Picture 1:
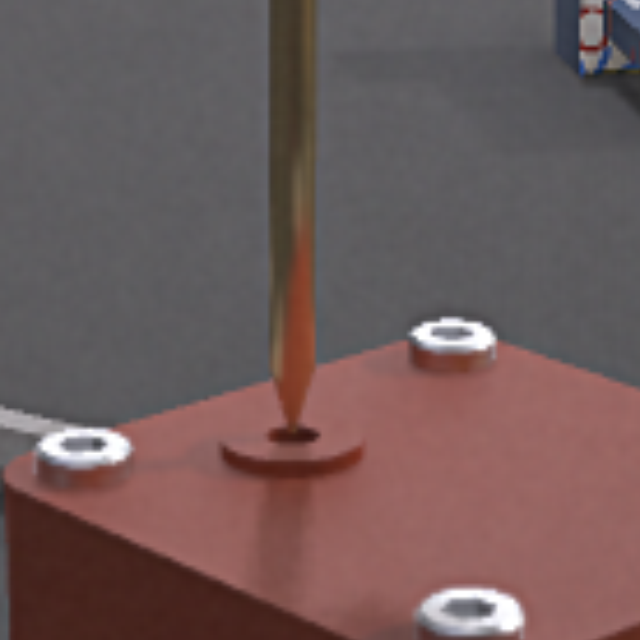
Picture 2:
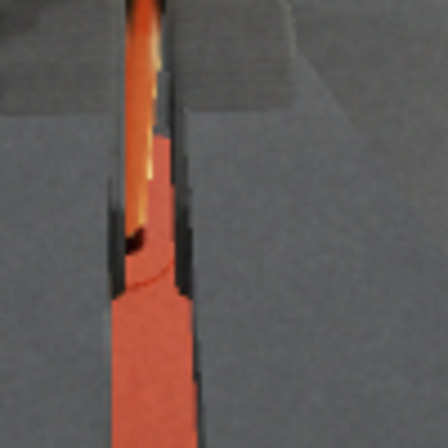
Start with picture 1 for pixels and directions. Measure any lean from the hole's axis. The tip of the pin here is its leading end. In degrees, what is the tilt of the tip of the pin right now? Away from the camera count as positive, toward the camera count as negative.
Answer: -3°

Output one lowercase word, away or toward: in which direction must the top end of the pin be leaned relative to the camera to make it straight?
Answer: toward

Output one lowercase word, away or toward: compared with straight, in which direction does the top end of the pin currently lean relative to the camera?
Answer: away
